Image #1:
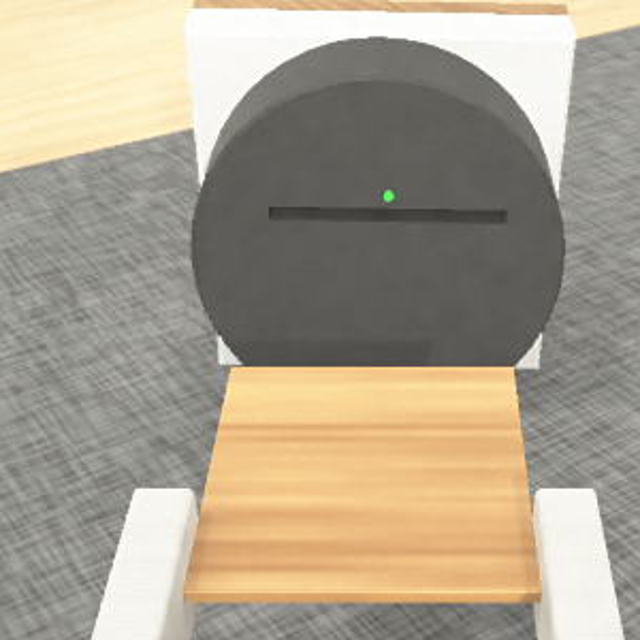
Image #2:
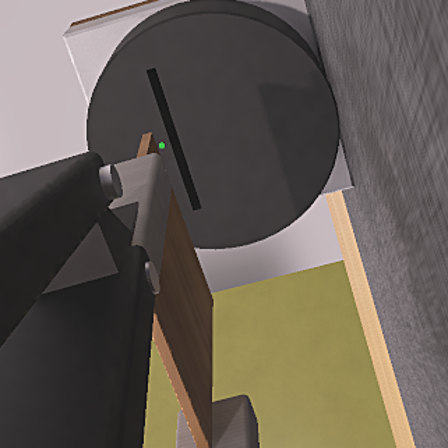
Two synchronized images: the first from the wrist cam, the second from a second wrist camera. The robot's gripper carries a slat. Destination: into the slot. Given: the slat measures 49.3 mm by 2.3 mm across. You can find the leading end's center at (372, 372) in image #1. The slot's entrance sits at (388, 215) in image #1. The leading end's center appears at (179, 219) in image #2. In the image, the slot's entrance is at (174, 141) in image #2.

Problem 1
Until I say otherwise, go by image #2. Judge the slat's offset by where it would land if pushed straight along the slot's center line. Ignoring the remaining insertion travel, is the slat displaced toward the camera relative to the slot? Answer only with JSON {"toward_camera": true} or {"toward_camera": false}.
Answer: {"toward_camera": false}
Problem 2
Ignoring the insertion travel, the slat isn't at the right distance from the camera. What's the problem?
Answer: It's too far from the camera.
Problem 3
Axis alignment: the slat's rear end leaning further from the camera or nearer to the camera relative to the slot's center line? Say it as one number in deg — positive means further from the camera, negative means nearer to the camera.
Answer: 0
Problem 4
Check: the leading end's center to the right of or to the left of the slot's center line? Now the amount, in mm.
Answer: 4 mm right
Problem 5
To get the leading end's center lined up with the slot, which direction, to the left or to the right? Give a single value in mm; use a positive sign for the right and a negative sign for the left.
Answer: -4
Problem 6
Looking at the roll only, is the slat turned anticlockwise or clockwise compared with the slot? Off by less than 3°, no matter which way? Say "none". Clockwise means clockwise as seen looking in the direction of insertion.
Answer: none
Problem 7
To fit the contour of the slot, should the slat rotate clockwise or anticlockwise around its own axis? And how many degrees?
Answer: 1° clockwise
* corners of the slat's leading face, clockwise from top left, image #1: (231, 366), (513, 366), (512, 378), (232, 378)
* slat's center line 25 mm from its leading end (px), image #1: (368, 458)
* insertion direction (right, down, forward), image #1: [-0.01, -0.66, 0.75]
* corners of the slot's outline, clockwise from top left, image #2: (145, 70), (155, 67), (201, 208), (193, 210)
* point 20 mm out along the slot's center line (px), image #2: (171, 164)
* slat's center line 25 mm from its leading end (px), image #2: (174, 269)
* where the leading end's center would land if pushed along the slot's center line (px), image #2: (187, 145)
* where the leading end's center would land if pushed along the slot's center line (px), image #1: (376, 230)
